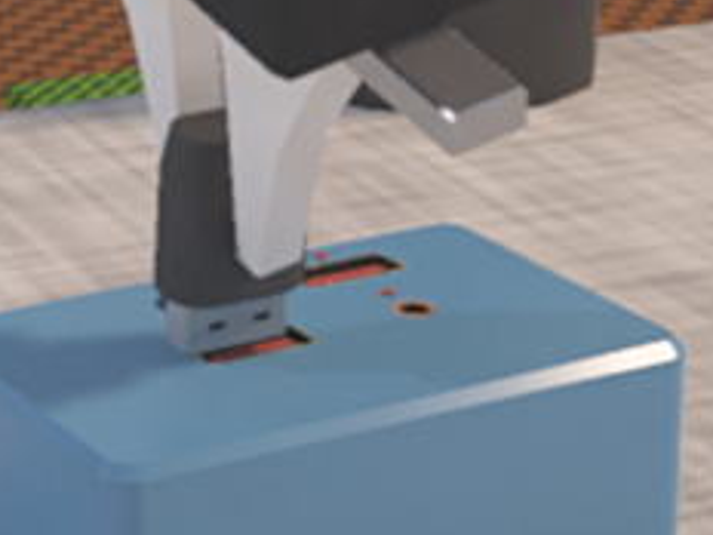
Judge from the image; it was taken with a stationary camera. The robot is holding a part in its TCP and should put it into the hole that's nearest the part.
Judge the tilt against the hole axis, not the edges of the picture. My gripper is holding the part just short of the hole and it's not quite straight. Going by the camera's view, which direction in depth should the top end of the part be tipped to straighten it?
Away from the camera
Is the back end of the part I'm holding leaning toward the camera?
Yes.
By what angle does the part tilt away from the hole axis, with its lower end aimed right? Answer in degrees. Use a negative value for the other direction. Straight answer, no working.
-3
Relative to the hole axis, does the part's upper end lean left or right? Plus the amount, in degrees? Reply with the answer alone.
right, 3°
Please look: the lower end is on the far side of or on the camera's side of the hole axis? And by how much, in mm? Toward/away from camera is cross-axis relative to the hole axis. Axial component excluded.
camera's side, 2.0 mm
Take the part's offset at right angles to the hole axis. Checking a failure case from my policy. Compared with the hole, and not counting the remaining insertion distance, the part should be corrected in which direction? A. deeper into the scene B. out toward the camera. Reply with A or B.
A
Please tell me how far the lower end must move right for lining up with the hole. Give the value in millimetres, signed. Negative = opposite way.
+3.5
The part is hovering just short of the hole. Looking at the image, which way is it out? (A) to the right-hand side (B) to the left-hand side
B
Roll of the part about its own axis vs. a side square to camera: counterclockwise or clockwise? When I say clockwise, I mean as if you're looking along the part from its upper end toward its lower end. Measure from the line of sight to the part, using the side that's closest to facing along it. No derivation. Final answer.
counterclockwise
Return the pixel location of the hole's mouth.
[250, 344]
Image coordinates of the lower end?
[225, 335]
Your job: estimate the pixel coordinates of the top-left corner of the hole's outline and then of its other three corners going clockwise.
[184, 346], [288, 324], [317, 341], [211, 364]
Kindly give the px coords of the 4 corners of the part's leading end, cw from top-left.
[162, 336], [263, 314], [288, 334], [186, 356]
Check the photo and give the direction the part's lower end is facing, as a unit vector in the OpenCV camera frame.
[-0.02, 0.94, 0.34]
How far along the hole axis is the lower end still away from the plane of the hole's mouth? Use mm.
2.0 mm
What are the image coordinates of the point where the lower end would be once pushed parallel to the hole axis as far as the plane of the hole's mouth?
[225, 349]
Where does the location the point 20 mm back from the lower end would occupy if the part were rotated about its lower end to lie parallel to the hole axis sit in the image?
[226, 197]
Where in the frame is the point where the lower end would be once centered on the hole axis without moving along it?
[250, 330]
